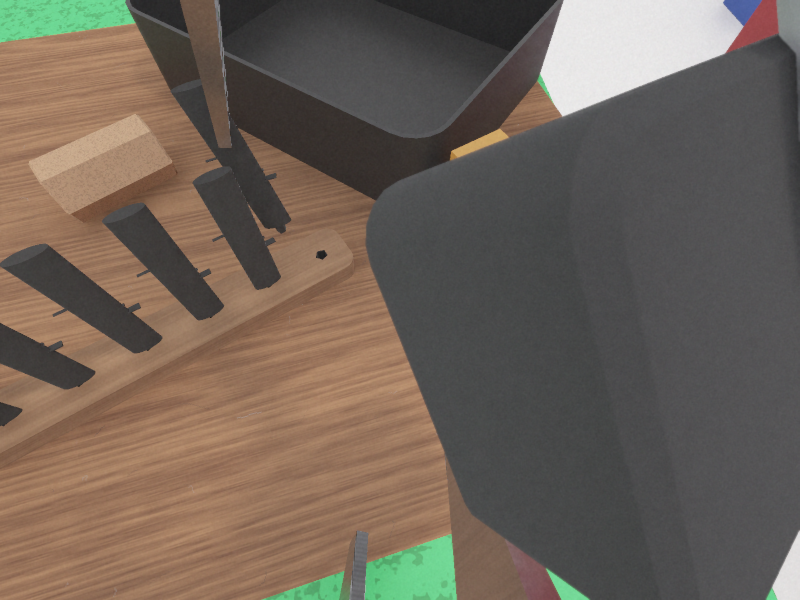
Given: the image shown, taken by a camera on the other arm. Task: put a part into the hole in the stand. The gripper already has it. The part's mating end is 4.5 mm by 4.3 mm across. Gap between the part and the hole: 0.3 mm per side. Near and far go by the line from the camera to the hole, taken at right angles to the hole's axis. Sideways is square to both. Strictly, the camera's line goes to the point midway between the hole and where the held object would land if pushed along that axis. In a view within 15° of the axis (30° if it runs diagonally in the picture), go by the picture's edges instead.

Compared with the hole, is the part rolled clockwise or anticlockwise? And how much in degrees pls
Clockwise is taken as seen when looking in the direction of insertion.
Hard to tell from this view: probably between 31.0° clockwise and 0.0°. A closer look or another angle would help.
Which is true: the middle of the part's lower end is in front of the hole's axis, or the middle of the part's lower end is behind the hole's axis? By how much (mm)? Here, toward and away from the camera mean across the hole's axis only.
behind, 11.6 mm
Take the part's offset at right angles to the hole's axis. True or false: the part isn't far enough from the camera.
False
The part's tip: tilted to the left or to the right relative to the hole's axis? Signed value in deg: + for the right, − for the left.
8.8
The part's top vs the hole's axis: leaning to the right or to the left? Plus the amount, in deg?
left, 8.8°
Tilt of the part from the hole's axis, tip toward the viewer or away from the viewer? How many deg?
toward, 5.0°
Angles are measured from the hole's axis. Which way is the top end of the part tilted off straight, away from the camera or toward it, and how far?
Away from the camera, 5.0 degrees
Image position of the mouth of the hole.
[321, 254]
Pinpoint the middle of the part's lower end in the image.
[282, 230]
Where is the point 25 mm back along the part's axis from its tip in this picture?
[257, 192]
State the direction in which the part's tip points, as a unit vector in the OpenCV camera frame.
[0.16, 0.49, 0.86]
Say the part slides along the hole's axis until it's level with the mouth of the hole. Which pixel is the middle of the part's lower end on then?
[287, 244]
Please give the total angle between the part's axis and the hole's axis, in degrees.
10.2°
